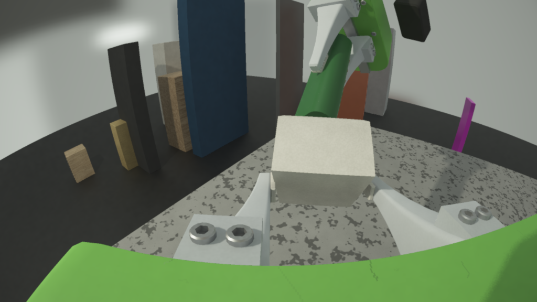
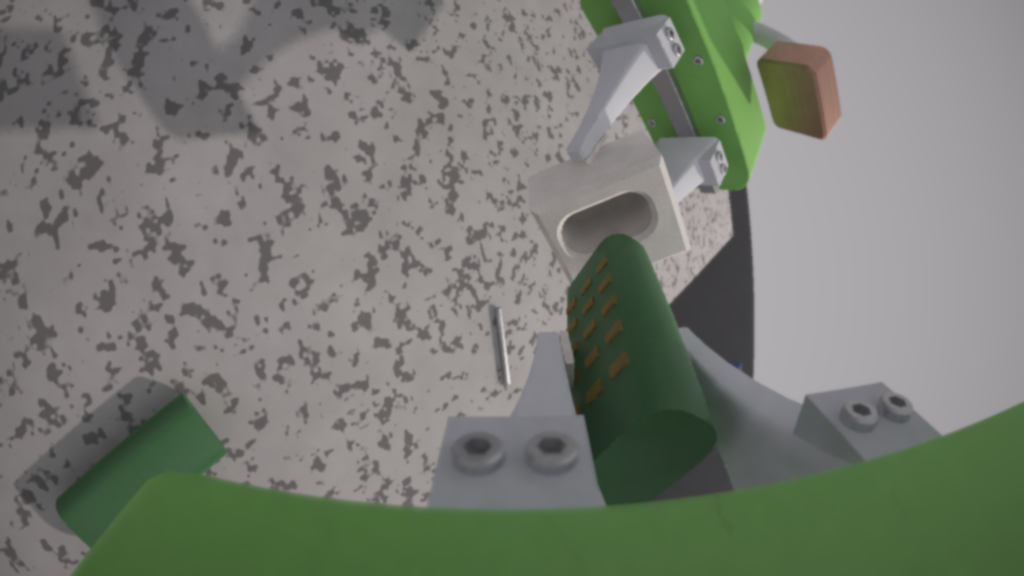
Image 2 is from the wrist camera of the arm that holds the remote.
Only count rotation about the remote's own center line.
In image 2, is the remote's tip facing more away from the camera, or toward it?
Away
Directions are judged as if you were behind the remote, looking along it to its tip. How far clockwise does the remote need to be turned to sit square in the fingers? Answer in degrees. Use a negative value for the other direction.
-31
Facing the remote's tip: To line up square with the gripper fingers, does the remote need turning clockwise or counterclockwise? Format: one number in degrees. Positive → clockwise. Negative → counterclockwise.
+31
